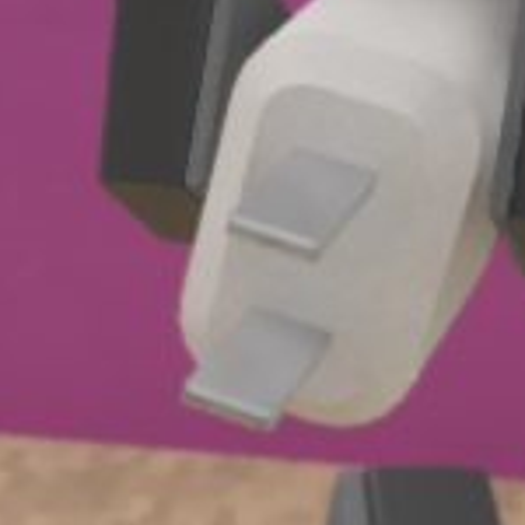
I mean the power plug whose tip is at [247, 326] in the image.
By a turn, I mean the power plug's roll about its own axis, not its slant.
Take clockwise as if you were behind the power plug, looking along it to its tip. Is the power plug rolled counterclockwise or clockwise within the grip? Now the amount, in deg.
Counterclockwise, 13 degrees

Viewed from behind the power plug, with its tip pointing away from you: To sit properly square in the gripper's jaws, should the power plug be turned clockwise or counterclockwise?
Clockwise

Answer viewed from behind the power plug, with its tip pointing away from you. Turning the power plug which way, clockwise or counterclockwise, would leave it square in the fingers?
Clockwise
